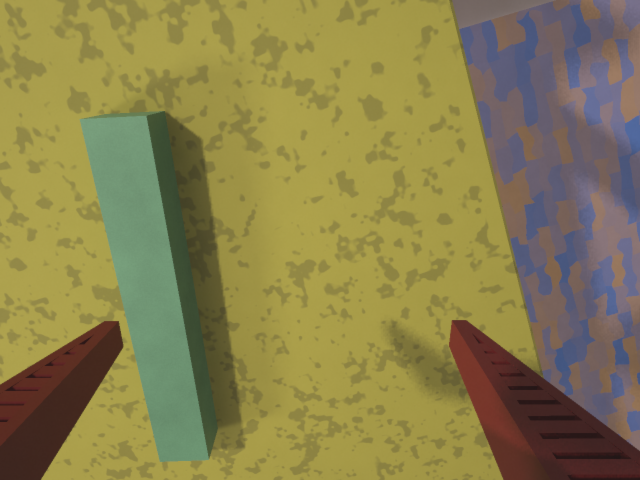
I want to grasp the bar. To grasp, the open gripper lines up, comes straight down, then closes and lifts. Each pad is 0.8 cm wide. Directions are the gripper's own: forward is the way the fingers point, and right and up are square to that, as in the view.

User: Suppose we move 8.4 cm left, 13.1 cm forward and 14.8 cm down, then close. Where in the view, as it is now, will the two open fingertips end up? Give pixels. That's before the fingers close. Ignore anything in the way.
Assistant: [114, 415] and [251, 414]

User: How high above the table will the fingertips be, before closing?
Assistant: 0.6 cm

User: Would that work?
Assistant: Yes.

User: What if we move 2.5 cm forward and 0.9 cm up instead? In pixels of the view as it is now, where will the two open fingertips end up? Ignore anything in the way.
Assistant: [149, 268] and [431, 267]
